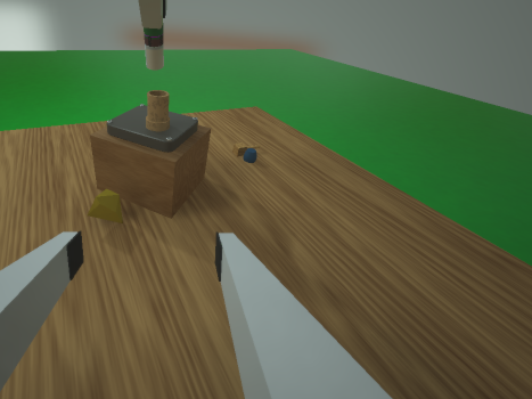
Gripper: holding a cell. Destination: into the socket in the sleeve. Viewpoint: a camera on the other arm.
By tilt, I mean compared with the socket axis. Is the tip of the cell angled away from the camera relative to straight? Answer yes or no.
yes
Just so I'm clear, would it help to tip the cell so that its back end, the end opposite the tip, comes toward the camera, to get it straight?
No
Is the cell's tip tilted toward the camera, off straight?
No.
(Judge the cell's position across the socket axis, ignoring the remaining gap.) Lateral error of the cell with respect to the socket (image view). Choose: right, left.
Left
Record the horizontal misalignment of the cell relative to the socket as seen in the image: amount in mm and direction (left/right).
3.8 mm left
